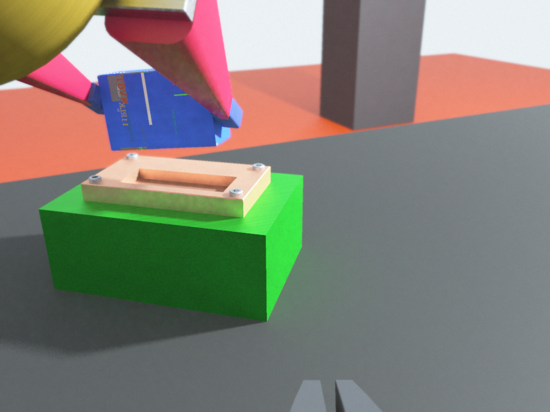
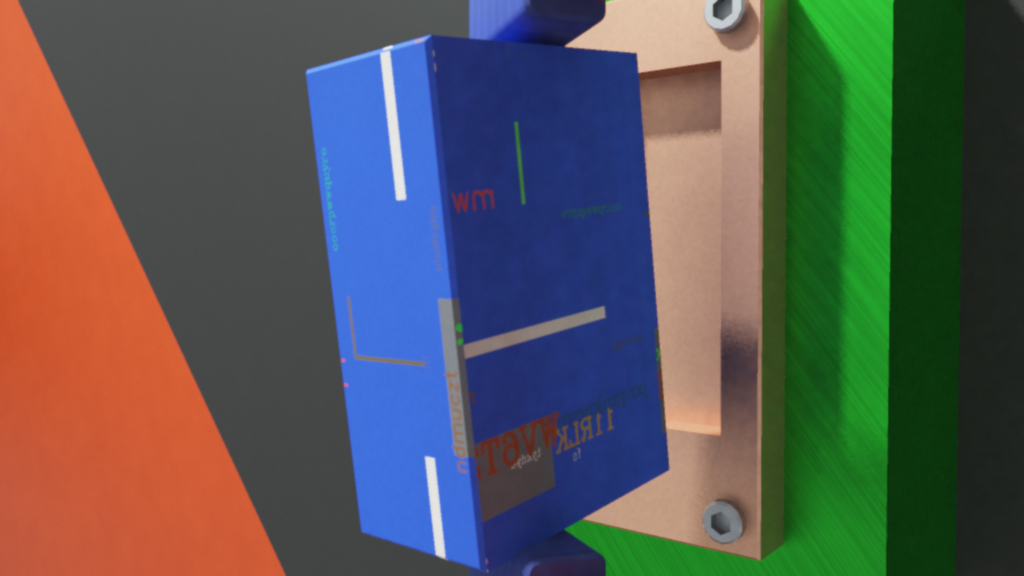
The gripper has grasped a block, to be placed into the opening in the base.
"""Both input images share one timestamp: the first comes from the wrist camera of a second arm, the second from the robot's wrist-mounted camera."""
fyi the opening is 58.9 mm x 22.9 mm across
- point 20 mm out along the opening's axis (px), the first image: (175, 143)

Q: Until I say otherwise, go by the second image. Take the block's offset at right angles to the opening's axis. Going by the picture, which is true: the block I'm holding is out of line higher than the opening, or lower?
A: lower
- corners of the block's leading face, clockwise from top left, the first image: (112, 150), (132, 142), (229, 137), (215, 146)
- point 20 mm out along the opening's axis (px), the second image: (589, 251)
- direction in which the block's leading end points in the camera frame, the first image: [0.09, 0.95, 0.31]
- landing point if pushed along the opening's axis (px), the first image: (174, 179)
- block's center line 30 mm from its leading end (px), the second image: (444, 299)
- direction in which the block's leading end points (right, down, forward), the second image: [0.67, -0.15, 0.73]
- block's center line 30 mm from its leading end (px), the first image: (162, 86)

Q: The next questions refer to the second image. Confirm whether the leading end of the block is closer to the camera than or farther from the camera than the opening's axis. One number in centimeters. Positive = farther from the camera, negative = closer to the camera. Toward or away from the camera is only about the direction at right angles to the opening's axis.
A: -0.01

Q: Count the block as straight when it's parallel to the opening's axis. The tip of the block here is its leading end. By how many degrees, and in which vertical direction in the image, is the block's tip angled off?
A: 6° up

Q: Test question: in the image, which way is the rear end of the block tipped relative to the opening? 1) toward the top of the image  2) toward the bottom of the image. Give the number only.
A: 2
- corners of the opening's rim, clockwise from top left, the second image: (597, 78), (721, 60), (720, 435), (598, 418)
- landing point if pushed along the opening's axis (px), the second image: (657, 264)
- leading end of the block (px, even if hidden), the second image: (592, 267)
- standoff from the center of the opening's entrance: 1.96 cm
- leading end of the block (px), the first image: (171, 144)
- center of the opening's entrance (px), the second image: (656, 250)
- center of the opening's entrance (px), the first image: (178, 179)

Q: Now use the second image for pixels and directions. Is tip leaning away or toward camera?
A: toward

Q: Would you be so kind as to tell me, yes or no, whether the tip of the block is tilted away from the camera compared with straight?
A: No

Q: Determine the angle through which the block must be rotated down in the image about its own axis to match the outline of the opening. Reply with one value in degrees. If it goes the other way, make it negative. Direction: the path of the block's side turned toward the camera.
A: 1

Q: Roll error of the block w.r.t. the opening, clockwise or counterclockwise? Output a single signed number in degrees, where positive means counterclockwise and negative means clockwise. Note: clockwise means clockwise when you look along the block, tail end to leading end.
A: 1
